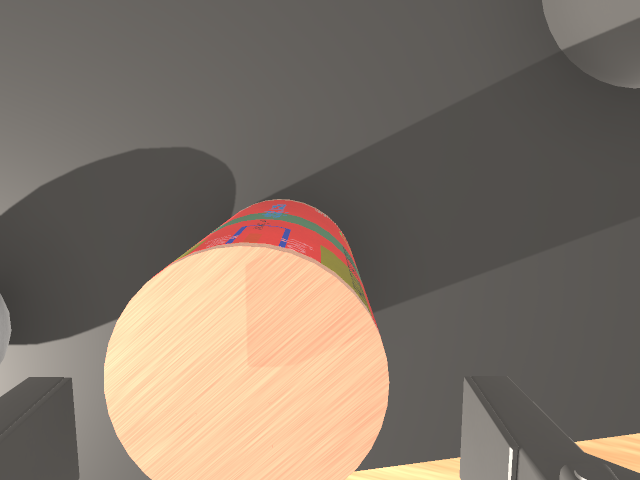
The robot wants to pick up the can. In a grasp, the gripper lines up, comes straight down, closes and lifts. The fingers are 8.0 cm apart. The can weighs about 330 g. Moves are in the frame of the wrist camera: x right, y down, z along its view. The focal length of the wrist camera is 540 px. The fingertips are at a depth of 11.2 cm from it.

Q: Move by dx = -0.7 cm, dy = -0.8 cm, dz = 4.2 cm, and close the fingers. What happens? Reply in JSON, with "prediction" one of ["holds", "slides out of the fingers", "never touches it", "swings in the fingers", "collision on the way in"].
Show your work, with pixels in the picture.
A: Open fingertips: (120, 347) and (399, 346)
Their height above the table: 9.2 cm
Way in: clear.
The fingers overlap it by 3.0 cm from their tips.
Width at the pads: 6.5 cm
Once gripped, the pads press on it head-on.
Weight: about 330 g
Center of mass: (269, 310), 0.2 cm horizontally from the middle of where it's gripped
The pads can hold that.
Answer: {"prediction": "holds"}

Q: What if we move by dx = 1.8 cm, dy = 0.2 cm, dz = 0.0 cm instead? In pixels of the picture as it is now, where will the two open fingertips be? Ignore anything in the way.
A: (162, 436) and (546, 434)
